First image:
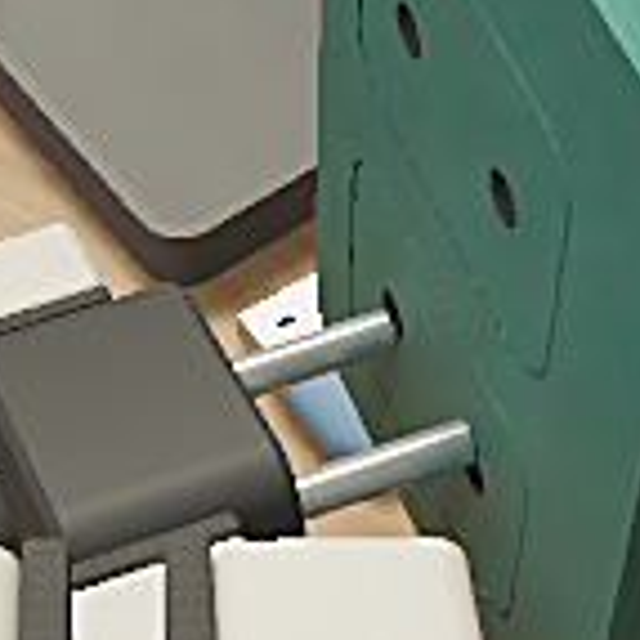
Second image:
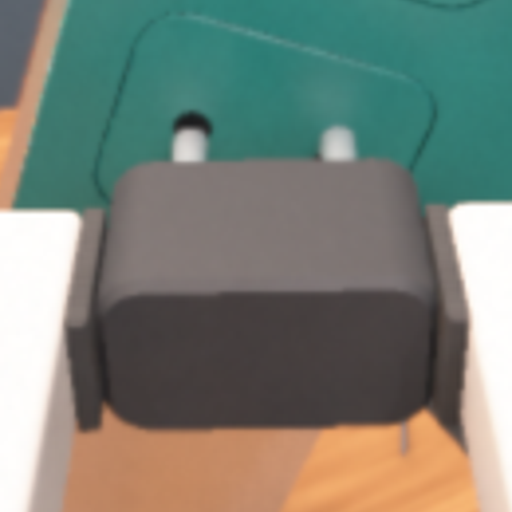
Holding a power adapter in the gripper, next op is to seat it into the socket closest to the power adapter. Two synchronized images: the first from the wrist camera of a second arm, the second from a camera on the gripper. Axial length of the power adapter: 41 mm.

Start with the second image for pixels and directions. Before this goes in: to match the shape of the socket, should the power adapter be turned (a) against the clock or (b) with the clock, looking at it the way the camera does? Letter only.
b
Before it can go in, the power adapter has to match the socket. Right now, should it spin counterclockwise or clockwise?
clockwise
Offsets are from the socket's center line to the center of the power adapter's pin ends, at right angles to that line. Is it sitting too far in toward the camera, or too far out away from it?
Too far in toward the camera
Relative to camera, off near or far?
Near
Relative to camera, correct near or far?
Far
